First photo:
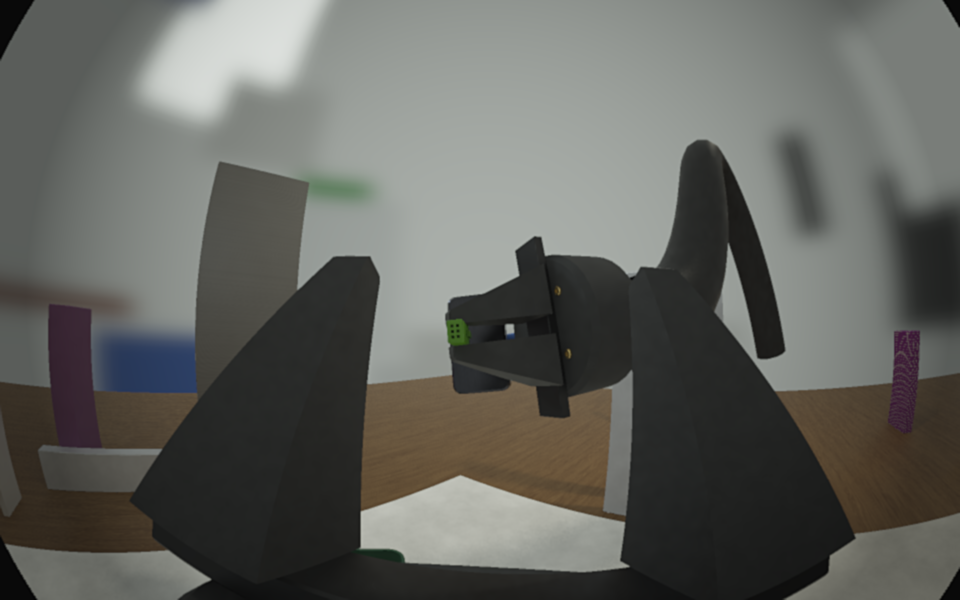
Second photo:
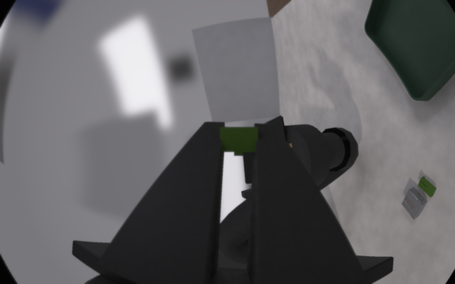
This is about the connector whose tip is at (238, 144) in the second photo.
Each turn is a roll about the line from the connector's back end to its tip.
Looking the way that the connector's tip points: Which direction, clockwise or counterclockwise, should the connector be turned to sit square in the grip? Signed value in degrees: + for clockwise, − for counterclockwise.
2

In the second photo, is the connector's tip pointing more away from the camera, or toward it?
Away

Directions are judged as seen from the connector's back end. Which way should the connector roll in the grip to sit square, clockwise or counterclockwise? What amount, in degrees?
Clockwise, 2°
